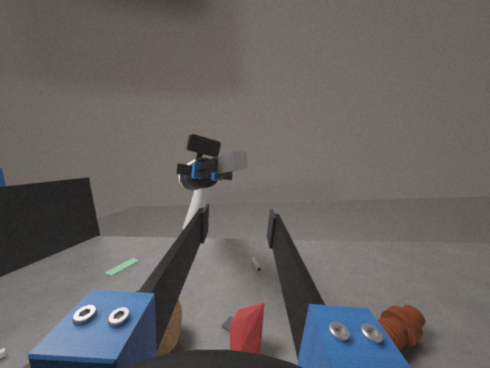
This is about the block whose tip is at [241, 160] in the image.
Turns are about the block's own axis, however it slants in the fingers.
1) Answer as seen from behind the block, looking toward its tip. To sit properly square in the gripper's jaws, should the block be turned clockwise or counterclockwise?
Counterclockwise

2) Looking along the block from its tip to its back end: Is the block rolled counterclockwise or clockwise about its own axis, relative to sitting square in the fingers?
Counterclockwise
